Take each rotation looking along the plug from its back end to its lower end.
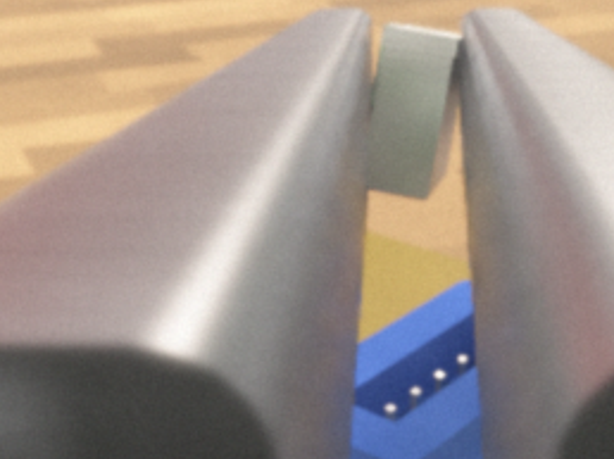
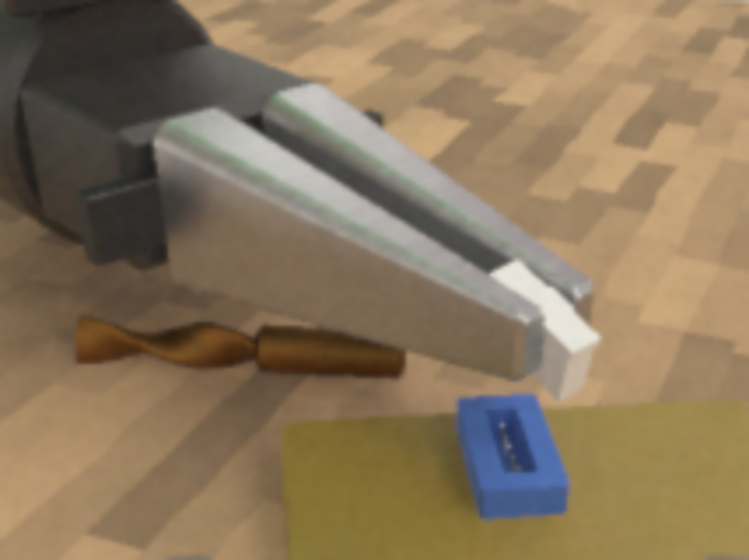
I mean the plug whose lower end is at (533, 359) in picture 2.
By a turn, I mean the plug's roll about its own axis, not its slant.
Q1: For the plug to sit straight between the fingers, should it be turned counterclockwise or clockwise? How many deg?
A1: Counterclockwise, 6°

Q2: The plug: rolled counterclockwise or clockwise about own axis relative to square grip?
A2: Clockwise
